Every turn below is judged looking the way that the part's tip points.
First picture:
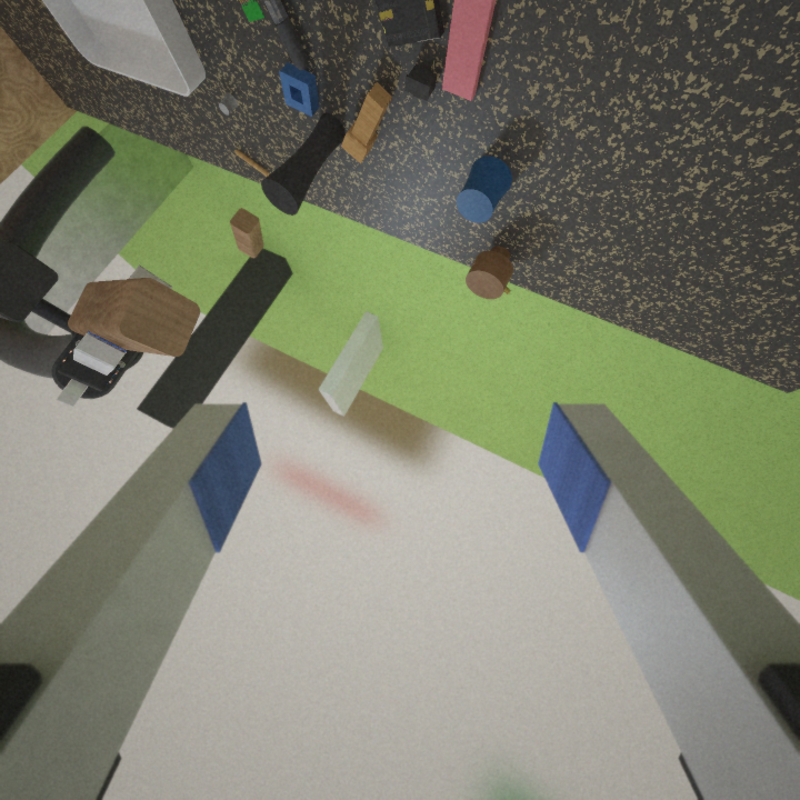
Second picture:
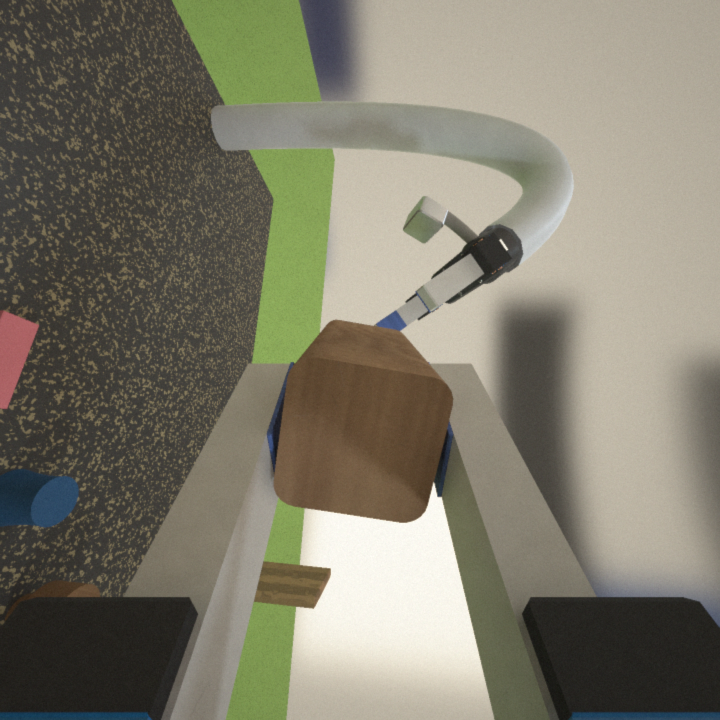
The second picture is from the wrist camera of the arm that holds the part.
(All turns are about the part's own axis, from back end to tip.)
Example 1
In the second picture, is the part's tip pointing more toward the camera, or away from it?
away
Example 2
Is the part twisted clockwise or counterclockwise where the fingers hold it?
clockwise
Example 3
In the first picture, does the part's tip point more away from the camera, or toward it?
toward
